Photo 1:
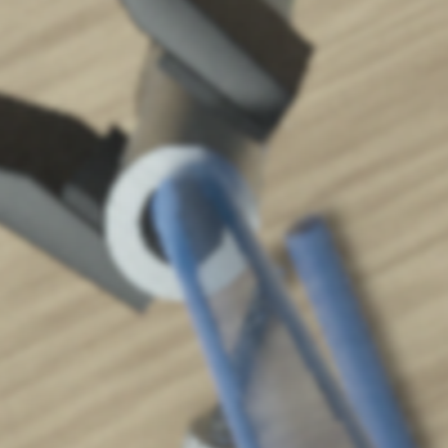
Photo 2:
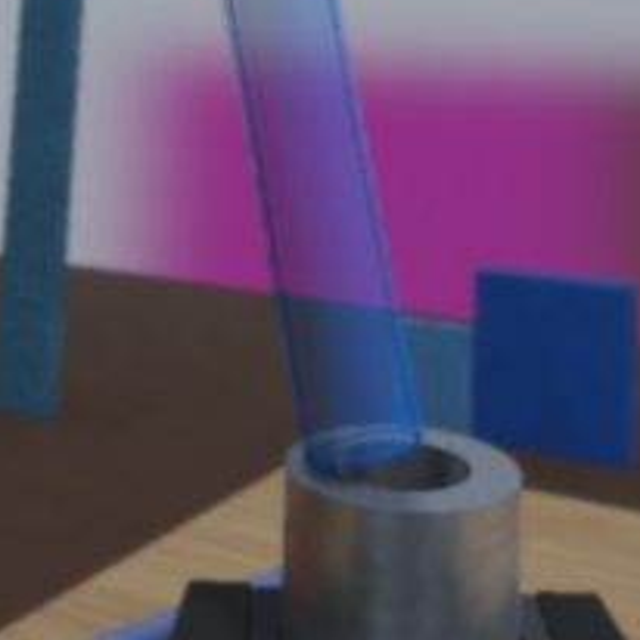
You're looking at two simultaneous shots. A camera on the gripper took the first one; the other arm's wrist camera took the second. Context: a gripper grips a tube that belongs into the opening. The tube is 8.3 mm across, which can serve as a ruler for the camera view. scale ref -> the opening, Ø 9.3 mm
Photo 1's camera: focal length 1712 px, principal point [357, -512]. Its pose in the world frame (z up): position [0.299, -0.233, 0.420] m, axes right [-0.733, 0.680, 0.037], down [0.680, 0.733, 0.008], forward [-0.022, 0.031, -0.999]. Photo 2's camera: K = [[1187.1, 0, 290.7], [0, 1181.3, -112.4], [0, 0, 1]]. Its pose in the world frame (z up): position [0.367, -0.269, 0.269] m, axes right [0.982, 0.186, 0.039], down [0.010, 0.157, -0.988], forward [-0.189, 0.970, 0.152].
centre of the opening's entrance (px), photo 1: [182, 223]
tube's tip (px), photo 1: [193, 203]
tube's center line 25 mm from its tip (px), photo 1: [227, 279]
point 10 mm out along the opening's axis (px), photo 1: [173, 265]
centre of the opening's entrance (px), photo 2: [402, 464]
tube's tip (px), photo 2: [363, 448]
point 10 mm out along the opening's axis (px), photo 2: [405, 311]
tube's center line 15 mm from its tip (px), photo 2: [321, 221]
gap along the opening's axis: 1.1 mm
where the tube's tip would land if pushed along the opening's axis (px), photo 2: [362, 465]
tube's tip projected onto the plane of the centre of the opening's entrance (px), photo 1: [194, 199]
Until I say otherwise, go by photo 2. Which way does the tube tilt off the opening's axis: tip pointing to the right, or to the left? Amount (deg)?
right, 13 deg
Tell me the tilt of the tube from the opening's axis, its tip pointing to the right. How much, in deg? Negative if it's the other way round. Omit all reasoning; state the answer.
13
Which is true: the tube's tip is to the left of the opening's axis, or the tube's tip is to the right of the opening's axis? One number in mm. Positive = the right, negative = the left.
-2.6
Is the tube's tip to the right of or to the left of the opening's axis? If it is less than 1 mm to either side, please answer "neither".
left
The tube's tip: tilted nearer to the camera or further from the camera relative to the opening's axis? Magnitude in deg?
nearer, 4 deg
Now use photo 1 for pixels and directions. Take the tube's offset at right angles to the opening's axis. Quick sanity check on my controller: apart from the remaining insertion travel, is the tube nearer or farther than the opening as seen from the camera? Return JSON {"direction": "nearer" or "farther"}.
{"direction": "nearer"}
